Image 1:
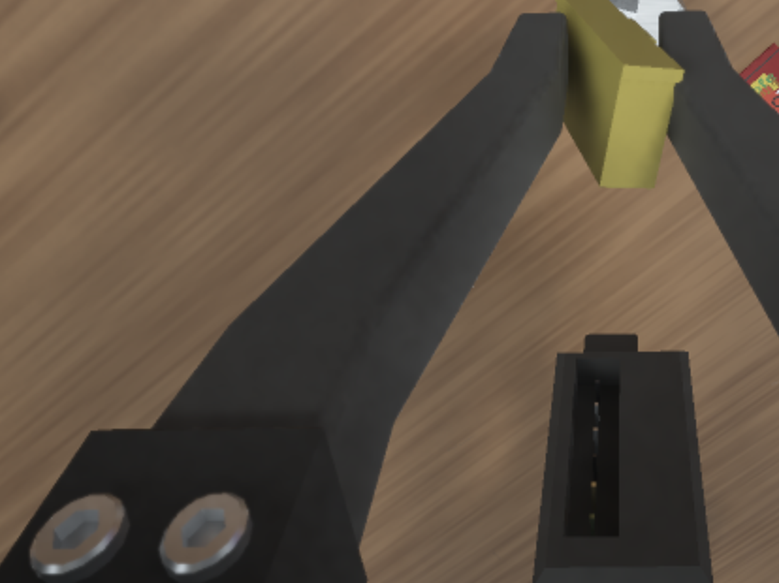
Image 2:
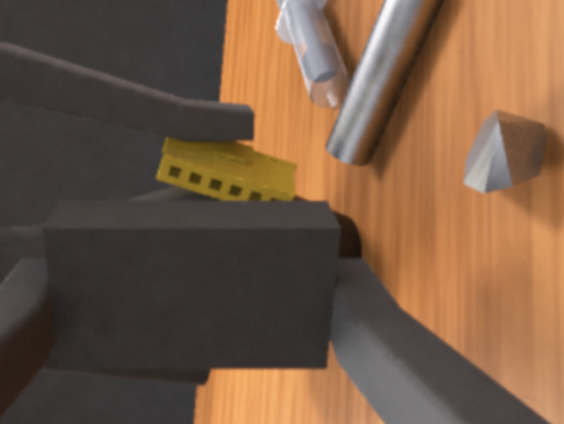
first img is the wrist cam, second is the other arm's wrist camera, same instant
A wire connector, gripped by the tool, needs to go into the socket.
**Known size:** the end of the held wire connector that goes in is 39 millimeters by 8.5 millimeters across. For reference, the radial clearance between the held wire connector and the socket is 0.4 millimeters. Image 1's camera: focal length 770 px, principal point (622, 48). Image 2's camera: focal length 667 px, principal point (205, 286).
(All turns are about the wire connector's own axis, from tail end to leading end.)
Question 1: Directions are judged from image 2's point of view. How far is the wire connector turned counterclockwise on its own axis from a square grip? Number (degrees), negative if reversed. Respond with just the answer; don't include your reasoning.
-18

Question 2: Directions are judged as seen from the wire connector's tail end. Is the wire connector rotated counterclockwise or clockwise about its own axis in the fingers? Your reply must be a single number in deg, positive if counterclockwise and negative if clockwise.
18

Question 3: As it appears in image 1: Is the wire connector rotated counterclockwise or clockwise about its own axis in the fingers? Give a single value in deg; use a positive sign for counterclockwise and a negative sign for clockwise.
18

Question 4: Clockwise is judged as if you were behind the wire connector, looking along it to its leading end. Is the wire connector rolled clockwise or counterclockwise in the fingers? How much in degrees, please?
18° counterclockwise
